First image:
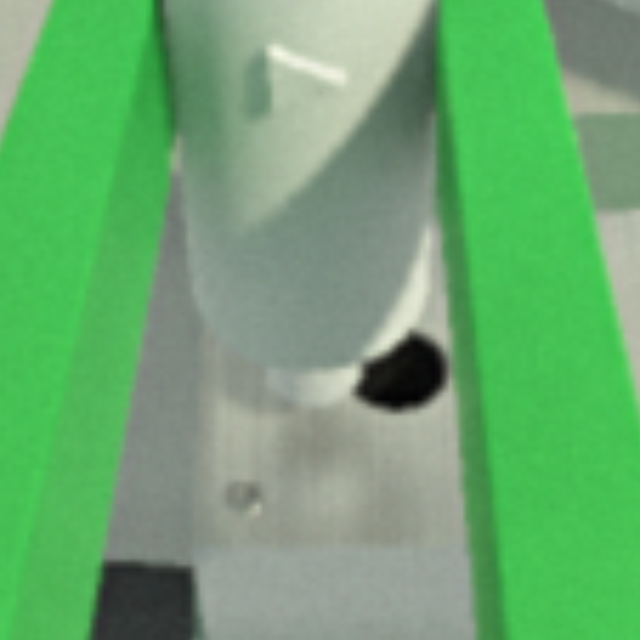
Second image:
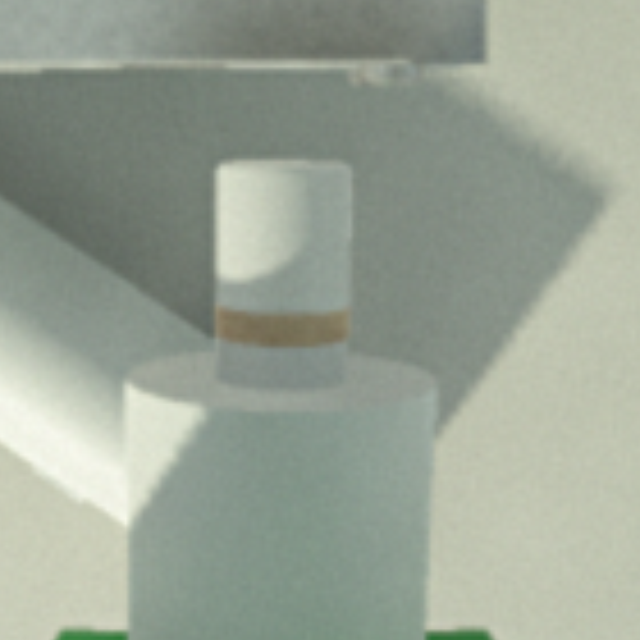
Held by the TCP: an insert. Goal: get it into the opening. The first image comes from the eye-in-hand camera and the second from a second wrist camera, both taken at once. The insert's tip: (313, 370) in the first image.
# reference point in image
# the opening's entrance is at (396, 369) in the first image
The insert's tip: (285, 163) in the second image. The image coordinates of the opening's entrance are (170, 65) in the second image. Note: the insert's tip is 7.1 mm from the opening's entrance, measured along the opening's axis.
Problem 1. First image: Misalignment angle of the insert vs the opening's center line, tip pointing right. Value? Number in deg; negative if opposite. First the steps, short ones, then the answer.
Tip at (313, 370)
50 mm back along its center line: (302, 24)
If it were straight, that would be at (296, 24)
The difference has a component of 5.6 px right
At about 11.89 px/mm, that's 5.6 / 11.89 = 0.5 mm
Its rear end leans asin(0.5 / 50) = 1° that way, so its tip points left
Final answer: -1
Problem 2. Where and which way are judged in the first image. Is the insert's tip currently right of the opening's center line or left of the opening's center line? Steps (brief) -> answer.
Tip at (313, 370), opening at (396, 369)
Gap along the axis ≈ 7.1 mm
Pushed straight in, it lands at (315, 408)
Its miss has a component of 82.7 px left
Scale that way ≈ 9.36 px/mm
Offset = 82.7 / 9.36 = 8.8 mm
Final answer: Left
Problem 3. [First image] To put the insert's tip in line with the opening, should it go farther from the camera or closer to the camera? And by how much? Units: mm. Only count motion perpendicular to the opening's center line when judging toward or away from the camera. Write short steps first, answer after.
The first image: tip at (313, 370), opening at (396, 369)
The second image: tip at (285, 163), opening at (170, 65)
Let g be the gap along the axis, d the offset away from the first image's camera, and s the offset to the right in the first image
s ≈ -8.8 mm
In the first image it looks -0.2 mm out along the axis: 0.58 g + 0.81 d + 0.03 s = -0.2
In the second image it looks 7.0 mm out along the axis: 1.0 g + 0.01 d = 7.0
Solving: g = 7.0 mm, d = -5.0 mm
Final answer: Farther, 5.0 mm
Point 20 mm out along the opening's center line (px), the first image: (397, 254)
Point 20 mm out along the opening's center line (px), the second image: (170, 327)
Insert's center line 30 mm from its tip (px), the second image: (278, 563)
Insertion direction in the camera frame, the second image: [0.01, -0.99, -0.16]
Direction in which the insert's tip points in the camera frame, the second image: [0.02, -0.99, -0.16]
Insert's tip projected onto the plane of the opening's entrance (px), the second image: (285, 65)
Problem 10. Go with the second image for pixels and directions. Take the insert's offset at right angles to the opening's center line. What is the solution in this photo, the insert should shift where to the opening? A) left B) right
A
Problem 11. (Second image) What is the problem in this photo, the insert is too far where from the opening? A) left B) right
B
